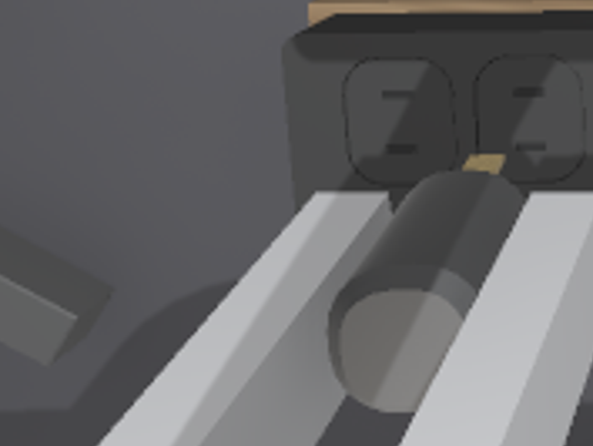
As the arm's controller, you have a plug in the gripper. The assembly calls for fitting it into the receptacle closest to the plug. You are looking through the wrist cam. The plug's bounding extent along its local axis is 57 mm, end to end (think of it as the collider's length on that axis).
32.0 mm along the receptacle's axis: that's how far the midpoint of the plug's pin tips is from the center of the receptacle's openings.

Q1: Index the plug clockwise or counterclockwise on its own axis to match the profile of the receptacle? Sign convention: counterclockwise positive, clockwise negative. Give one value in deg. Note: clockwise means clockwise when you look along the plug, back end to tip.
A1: 0
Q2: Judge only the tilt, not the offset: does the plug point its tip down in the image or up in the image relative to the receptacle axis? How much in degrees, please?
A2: 1° up
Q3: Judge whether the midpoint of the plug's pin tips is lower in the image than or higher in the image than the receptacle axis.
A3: Lower
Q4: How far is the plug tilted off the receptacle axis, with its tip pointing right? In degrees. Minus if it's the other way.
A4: -4
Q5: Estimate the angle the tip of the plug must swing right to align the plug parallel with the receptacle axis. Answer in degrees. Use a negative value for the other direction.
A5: 4
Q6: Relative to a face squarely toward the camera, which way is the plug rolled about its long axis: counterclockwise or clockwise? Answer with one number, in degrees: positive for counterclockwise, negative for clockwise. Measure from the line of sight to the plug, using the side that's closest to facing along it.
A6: 29
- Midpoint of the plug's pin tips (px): (489, 188)
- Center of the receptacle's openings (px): (529, 119)
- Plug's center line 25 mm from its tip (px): (458, 247)
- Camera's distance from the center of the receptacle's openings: 25.7 cm
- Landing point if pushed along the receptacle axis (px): (530, 132)
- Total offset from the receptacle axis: 3.1 mm
